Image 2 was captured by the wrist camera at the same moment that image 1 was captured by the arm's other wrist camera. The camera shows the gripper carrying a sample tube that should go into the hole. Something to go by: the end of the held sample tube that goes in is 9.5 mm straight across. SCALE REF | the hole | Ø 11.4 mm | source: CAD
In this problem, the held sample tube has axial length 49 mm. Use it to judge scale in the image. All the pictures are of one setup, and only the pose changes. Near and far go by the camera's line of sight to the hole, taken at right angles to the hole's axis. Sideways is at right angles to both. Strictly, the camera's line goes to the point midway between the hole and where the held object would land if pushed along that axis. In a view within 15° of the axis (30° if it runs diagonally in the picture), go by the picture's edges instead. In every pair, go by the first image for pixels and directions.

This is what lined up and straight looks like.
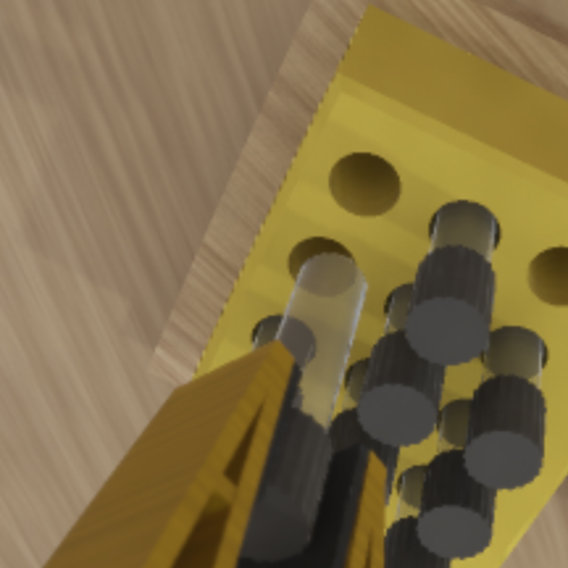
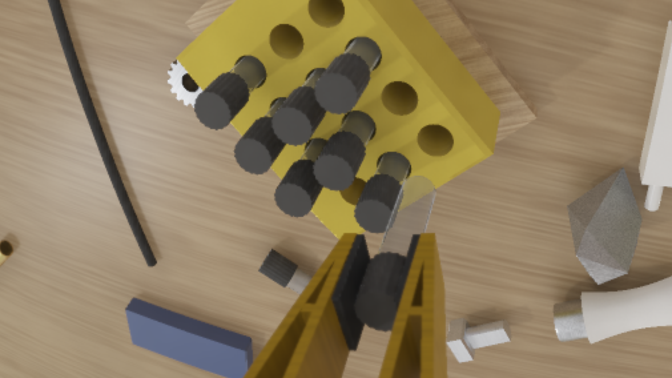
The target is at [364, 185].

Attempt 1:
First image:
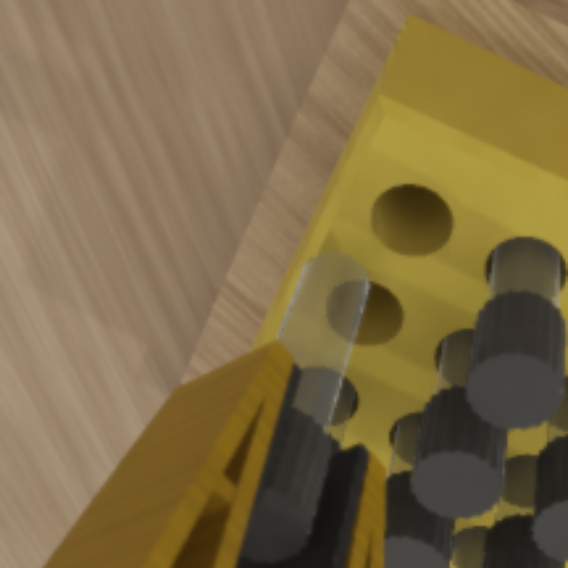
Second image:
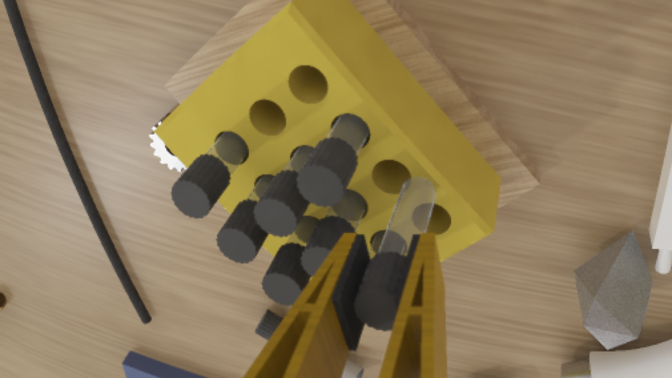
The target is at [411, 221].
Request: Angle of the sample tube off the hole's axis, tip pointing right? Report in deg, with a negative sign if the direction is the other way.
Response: 0.6

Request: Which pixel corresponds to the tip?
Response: [336, 278]

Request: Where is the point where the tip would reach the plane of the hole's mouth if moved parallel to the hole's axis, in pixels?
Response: [341, 263]

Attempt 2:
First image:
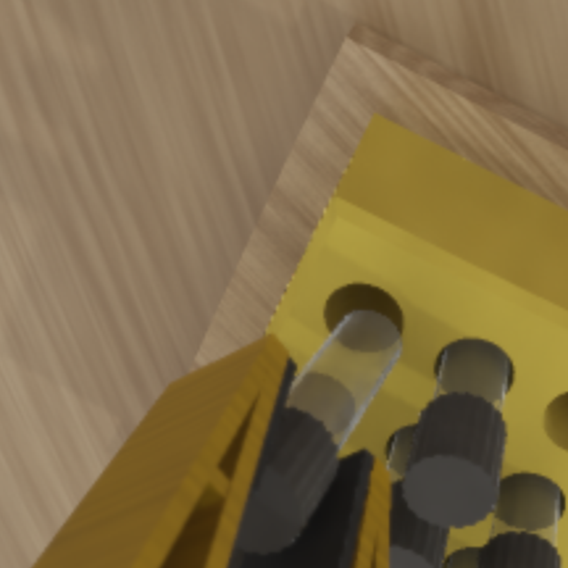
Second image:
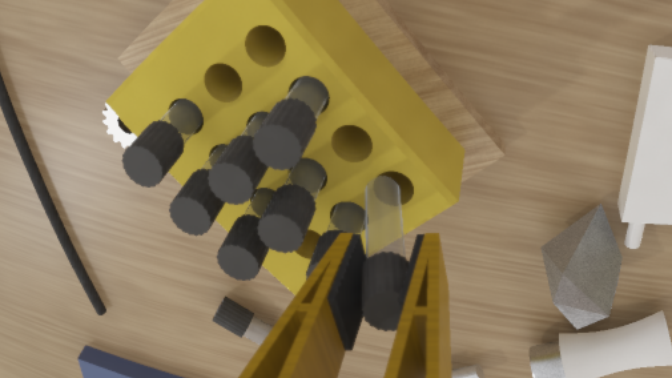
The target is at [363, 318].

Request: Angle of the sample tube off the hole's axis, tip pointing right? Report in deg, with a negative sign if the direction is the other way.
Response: 7.6

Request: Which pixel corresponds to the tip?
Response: [370, 339]

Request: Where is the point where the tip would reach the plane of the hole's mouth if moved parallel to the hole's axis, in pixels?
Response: [371, 335]

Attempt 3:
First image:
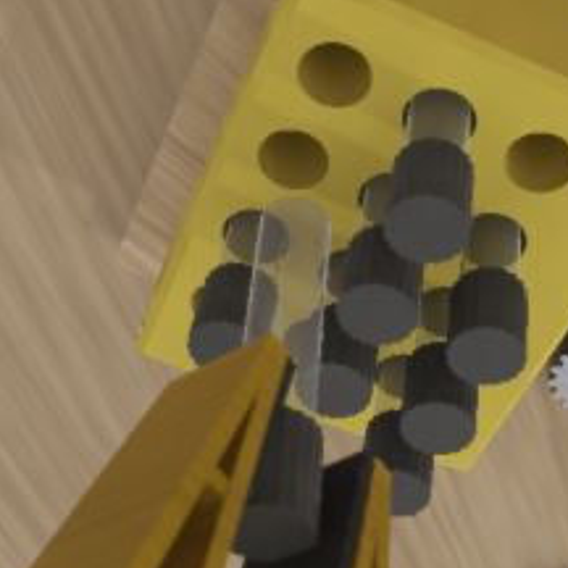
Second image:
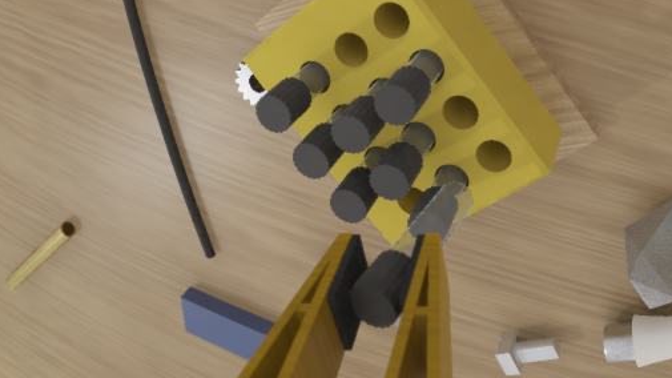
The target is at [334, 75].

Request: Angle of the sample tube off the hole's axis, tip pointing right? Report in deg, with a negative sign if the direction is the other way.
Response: -4.8

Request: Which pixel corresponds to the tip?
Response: [296, 219]

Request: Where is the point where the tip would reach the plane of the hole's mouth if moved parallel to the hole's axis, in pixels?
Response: [325, 102]

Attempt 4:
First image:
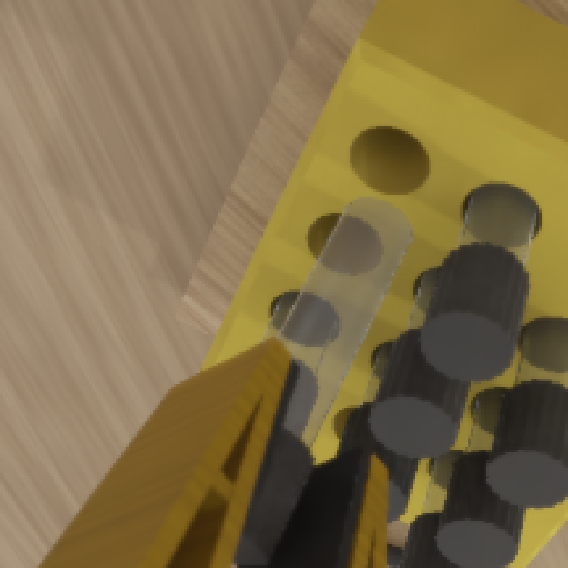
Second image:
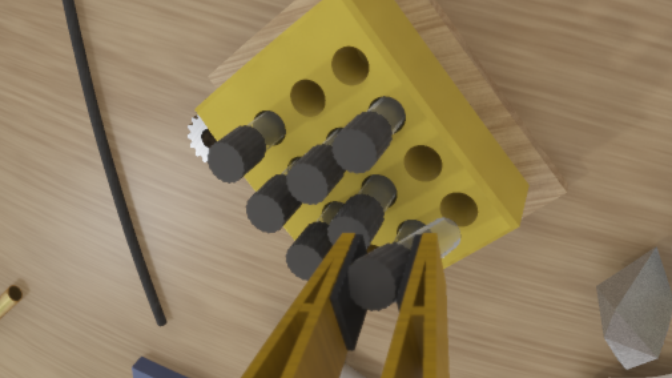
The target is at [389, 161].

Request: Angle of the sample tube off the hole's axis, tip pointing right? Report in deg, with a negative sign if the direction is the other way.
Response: 4.8

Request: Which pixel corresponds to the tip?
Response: [380, 220]

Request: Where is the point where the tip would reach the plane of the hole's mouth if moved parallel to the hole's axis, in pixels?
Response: [401, 165]
